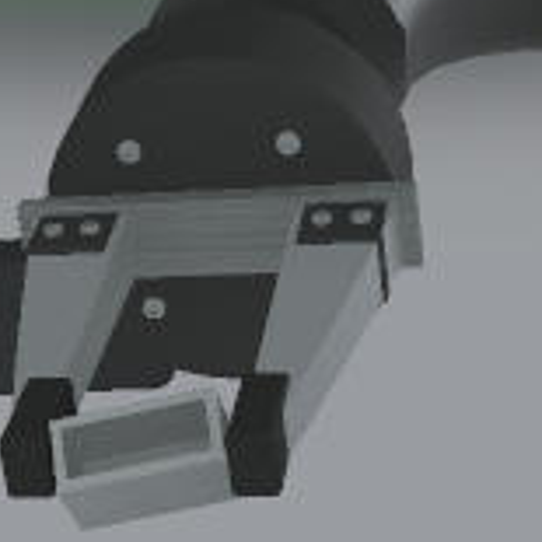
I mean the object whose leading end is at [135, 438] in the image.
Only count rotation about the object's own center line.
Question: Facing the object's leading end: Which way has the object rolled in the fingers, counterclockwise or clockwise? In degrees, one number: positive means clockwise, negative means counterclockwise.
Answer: -11.8

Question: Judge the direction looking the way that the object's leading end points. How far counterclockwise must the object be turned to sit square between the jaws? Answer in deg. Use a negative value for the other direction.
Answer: 11.8
